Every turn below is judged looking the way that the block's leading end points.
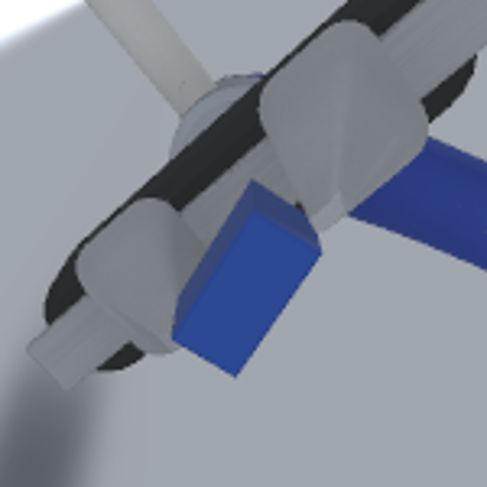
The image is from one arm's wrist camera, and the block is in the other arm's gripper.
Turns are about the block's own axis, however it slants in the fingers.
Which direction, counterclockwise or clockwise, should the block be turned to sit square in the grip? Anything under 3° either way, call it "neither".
counterclockwise
